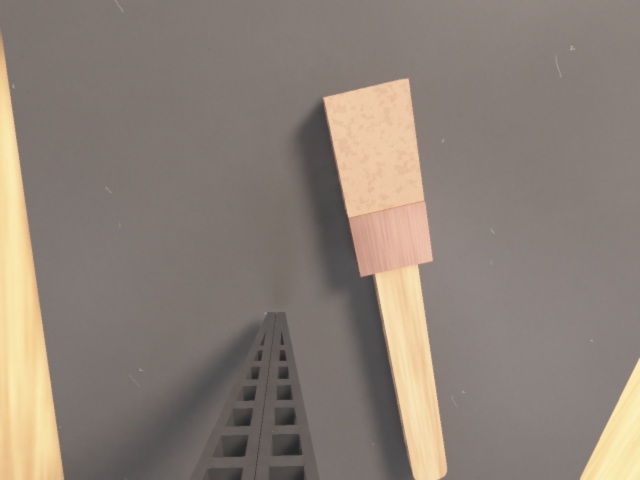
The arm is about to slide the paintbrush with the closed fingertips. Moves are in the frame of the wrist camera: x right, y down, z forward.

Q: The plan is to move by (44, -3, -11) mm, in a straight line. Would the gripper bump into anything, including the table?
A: No.

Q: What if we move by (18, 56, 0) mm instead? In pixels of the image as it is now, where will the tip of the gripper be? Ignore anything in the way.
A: (316, 445)
